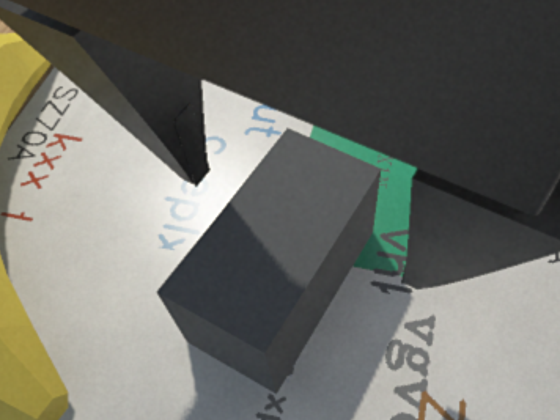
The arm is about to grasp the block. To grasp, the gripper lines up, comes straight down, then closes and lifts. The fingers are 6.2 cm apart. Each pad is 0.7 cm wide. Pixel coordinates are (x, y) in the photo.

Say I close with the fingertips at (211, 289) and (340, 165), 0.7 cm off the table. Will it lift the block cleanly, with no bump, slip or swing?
No
